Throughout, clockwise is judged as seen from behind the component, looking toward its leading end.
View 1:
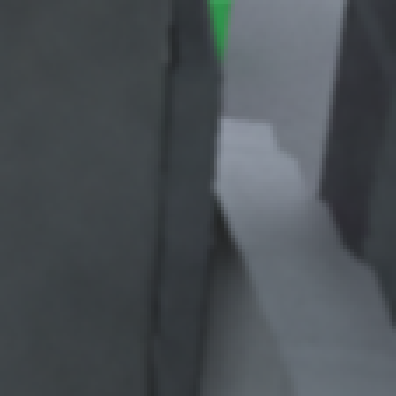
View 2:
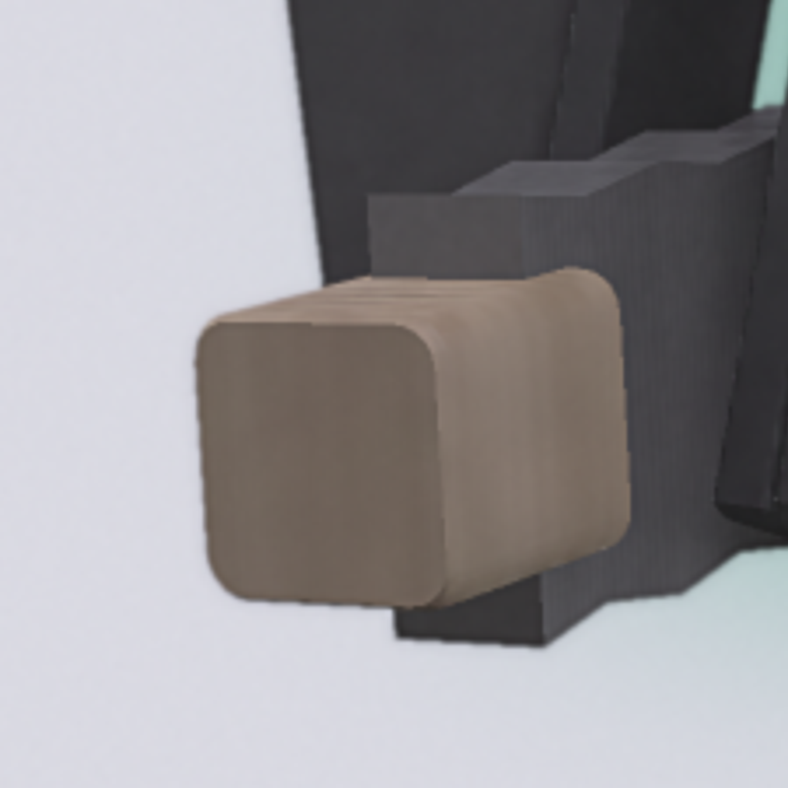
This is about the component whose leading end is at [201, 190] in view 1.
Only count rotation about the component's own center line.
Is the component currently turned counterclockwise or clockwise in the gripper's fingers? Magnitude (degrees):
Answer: 5° clockwise
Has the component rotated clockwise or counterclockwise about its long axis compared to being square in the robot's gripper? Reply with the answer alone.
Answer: Clockwise
